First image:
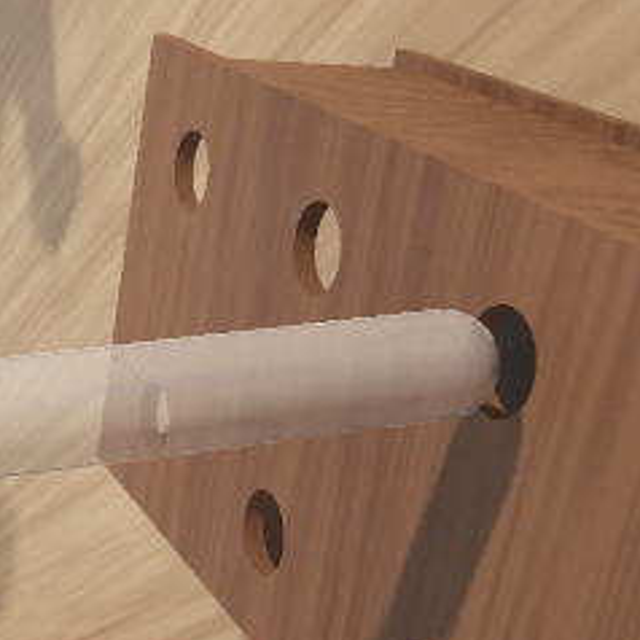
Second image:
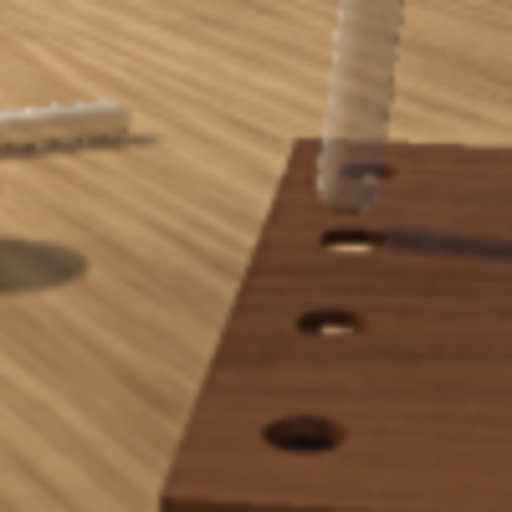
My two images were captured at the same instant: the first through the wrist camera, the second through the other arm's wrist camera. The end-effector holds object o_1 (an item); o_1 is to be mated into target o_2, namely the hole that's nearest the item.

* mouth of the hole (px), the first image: (499, 362)
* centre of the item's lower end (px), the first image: (489, 359)
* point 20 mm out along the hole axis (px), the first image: (283, 365)
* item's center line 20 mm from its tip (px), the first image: (260, 386)
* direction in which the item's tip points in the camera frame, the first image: [0.96, -0.12, 0.25]
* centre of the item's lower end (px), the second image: (345, 212)
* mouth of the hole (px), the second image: (352, 239)
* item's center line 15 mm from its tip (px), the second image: (357, 113)
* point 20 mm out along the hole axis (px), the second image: (354, 103)
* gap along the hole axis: 3.1 mm
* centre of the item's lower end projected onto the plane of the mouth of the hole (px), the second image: (344, 232)
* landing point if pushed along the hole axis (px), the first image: (522, 358)
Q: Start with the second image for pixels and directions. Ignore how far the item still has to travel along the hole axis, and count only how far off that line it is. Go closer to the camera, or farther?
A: Closer.
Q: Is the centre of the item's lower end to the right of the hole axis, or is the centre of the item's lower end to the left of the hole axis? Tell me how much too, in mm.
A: 1.1 mm left
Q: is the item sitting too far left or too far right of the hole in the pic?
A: too far left
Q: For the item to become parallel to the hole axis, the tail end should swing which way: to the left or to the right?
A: left
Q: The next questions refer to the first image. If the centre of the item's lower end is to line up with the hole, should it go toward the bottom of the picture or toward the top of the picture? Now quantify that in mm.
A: 0.3 mm down
